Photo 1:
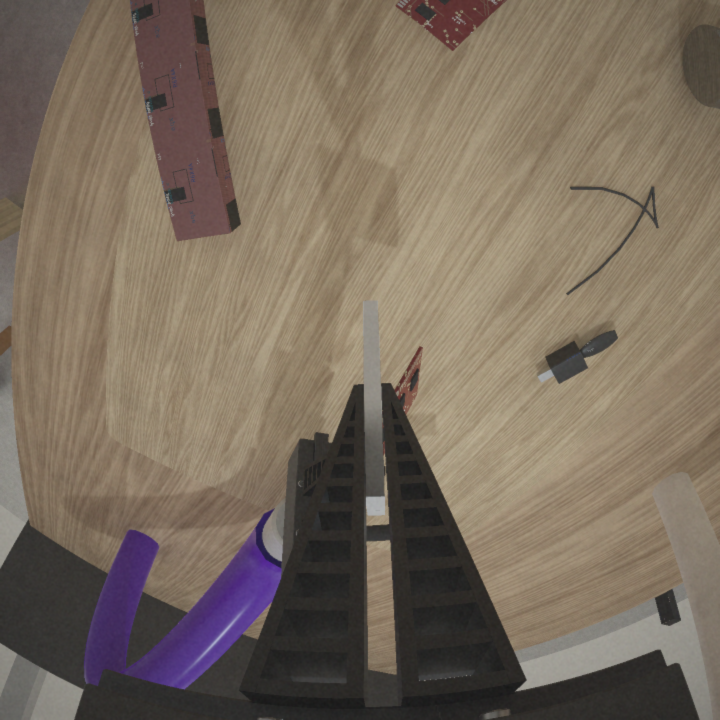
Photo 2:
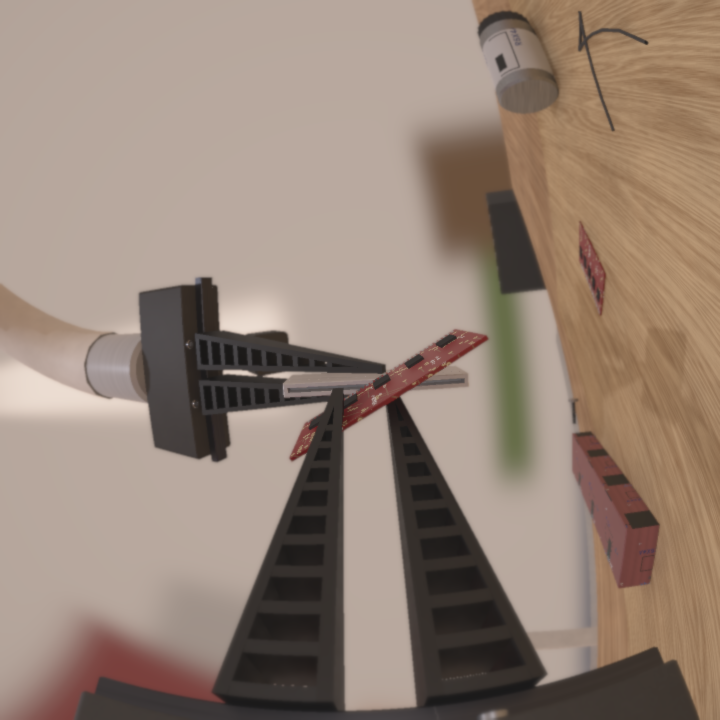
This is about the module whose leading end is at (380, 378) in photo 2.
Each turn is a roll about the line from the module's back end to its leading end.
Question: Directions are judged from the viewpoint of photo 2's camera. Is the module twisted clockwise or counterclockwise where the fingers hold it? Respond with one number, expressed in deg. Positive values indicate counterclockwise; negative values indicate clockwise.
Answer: 29
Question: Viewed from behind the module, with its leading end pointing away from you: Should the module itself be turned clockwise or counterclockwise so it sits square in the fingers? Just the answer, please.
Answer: clockwise
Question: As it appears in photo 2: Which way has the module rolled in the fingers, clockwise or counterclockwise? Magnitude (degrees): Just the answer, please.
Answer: counterclockwise, 29°
